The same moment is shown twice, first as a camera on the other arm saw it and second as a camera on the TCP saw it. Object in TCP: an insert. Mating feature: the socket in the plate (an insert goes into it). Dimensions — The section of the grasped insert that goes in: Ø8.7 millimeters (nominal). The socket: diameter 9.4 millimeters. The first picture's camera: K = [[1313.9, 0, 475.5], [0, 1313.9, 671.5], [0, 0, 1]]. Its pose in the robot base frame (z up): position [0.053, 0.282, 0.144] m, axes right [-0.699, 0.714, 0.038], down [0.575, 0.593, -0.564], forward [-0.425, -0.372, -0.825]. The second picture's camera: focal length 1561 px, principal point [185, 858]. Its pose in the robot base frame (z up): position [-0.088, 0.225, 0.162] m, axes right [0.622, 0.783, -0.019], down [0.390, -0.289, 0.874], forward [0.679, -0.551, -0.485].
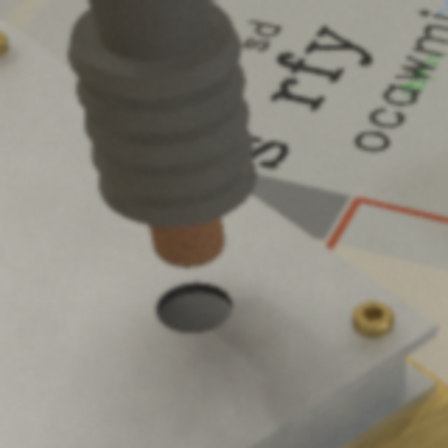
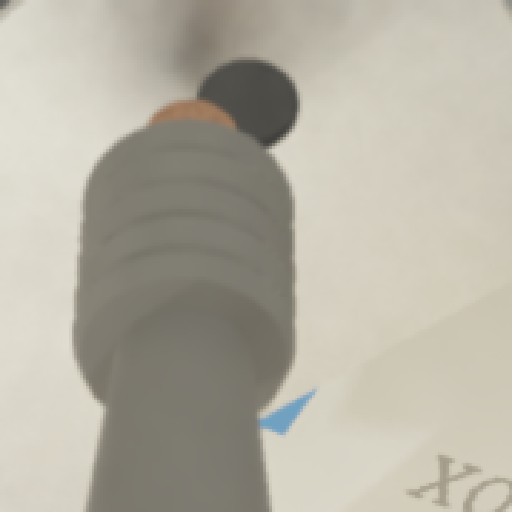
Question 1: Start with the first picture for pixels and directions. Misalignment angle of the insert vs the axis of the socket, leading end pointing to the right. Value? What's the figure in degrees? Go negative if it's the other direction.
0.3
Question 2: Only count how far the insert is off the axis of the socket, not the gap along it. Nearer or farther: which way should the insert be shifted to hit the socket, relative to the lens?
Nearer
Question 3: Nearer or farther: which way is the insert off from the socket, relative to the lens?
Farther
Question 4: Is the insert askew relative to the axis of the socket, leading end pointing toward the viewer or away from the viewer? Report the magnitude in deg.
0.2 degrees toward
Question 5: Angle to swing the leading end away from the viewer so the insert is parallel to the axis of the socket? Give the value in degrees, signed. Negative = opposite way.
0.2
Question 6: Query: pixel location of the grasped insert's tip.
[189, 246]
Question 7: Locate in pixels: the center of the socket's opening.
[194, 307]
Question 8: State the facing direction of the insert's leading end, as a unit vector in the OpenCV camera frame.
[-0.03, 0.57, 0.82]
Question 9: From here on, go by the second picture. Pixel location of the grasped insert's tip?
[190, 141]
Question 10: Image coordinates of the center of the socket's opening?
[247, 107]
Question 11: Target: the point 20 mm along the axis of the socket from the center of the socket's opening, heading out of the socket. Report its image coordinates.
[247, 261]
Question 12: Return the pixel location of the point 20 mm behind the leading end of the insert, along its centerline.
[185, 302]
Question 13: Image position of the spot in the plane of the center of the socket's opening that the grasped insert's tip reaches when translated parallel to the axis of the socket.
[191, 104]
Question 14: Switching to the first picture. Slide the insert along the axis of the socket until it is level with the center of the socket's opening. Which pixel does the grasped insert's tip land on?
[195, 280]
